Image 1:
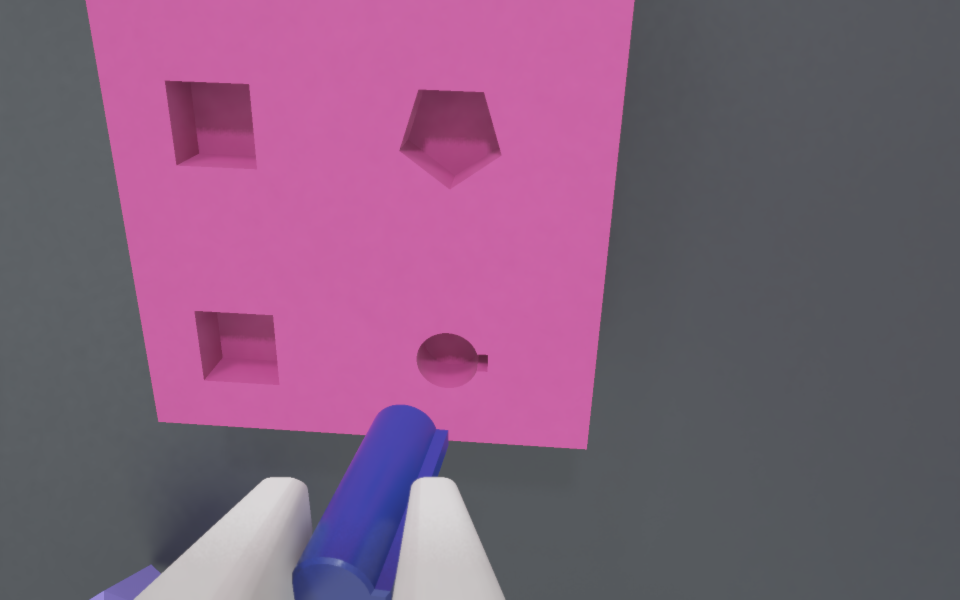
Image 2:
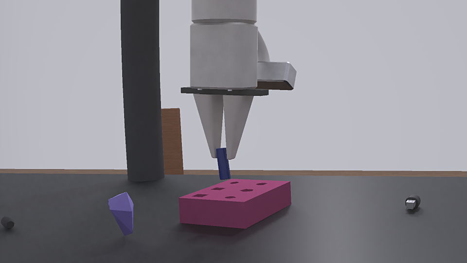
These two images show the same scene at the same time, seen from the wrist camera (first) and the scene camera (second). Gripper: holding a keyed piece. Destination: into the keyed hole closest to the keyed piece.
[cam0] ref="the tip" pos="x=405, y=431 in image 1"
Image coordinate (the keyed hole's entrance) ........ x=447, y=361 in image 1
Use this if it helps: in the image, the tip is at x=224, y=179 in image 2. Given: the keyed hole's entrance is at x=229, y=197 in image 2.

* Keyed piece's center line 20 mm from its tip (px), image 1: x=364, y=521
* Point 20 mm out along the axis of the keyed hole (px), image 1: x=432, y=426
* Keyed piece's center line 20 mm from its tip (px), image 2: x=222, y=159
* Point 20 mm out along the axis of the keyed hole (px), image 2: x=228, y=178
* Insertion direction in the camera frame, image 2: [0.05, 1.00, 0.09]
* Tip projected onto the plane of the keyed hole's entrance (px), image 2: x=225, y=197
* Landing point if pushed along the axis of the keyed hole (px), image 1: x=423, y=368
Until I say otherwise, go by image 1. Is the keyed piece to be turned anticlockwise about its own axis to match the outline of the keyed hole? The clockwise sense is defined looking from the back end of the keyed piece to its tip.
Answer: No
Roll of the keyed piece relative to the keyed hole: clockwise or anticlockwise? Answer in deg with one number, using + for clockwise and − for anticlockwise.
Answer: -2
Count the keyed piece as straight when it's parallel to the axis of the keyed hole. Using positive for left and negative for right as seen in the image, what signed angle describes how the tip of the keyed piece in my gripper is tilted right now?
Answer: -5°
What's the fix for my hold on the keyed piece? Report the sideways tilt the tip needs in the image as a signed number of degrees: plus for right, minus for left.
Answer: -5°
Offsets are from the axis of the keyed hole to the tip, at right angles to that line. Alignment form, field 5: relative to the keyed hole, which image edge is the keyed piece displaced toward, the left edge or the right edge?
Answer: Left edge
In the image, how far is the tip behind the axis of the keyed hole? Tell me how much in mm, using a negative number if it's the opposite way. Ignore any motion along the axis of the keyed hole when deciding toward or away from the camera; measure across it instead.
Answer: 3
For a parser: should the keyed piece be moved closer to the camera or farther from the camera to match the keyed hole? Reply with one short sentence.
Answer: It should be moved closer to the camera.
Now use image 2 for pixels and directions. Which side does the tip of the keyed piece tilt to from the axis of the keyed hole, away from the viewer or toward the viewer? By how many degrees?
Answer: 3 degrees toward
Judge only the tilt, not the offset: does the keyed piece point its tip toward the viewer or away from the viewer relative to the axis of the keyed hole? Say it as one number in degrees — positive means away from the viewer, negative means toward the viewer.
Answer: -3
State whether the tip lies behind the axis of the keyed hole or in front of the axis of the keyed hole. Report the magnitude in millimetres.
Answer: 1 mm behind
